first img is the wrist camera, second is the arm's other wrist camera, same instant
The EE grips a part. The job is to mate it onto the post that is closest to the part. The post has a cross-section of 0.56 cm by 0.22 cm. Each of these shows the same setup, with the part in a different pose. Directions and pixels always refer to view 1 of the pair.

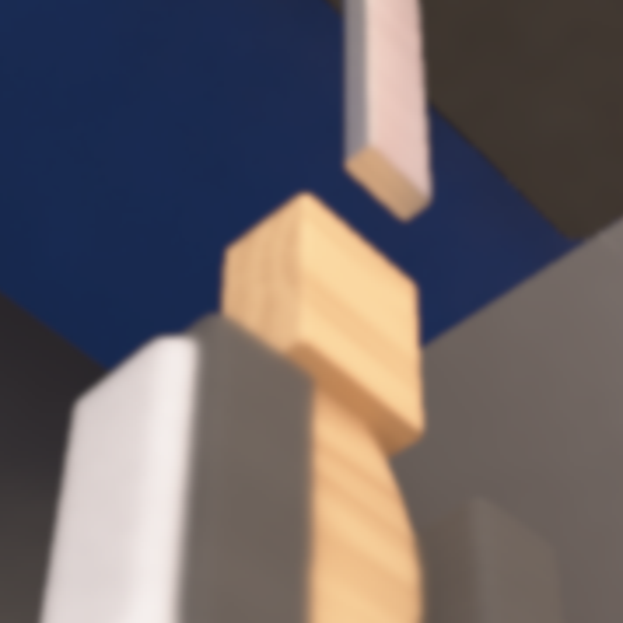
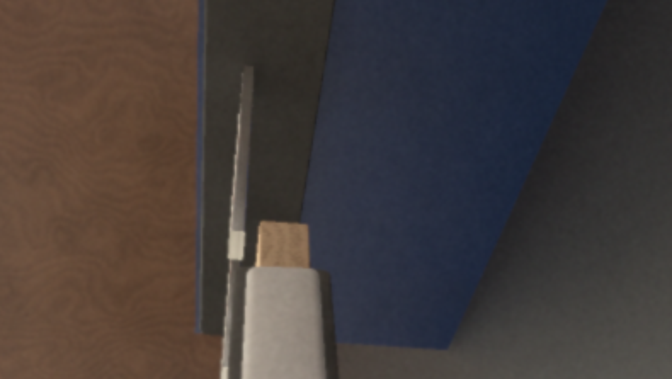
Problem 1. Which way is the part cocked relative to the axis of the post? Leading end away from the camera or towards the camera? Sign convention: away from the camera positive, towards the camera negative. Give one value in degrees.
-1
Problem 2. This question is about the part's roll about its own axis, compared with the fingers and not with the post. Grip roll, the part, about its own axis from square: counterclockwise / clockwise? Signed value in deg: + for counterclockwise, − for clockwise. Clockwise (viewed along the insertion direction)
-2
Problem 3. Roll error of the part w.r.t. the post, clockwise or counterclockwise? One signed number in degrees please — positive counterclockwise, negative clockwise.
0
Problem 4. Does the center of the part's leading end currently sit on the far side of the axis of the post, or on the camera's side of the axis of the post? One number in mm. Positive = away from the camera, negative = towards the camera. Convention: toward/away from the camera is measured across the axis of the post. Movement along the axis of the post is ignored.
5.3
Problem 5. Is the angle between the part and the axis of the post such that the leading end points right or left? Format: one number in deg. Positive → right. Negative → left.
0

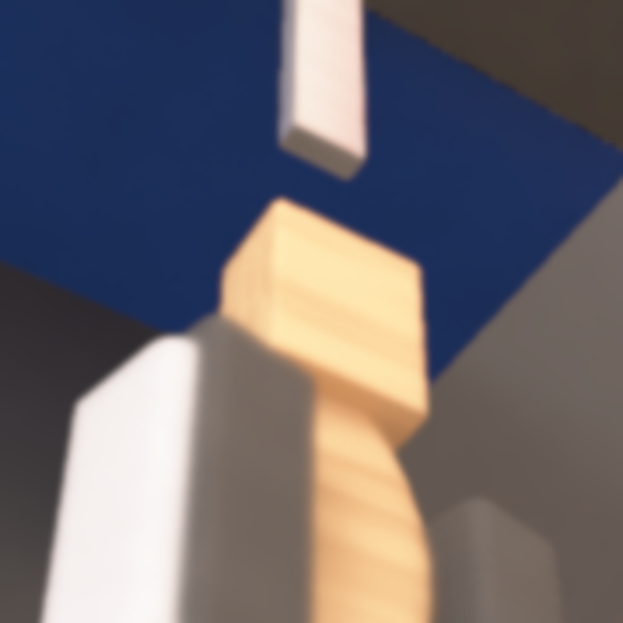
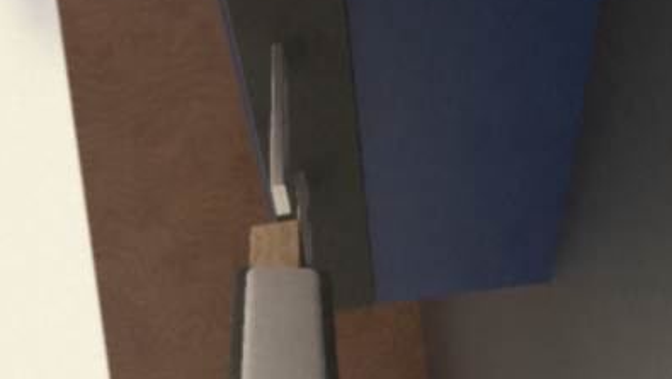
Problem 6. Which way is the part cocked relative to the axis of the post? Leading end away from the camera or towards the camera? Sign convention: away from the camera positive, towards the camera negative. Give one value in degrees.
0
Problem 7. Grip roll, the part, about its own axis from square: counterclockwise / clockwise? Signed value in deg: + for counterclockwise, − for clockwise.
13
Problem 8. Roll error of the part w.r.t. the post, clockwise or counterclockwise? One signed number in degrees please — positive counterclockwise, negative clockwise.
0
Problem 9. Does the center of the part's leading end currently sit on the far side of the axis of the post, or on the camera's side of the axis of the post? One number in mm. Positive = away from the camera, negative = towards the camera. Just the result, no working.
0.0
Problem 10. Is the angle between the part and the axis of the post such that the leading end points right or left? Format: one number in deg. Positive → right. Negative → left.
0
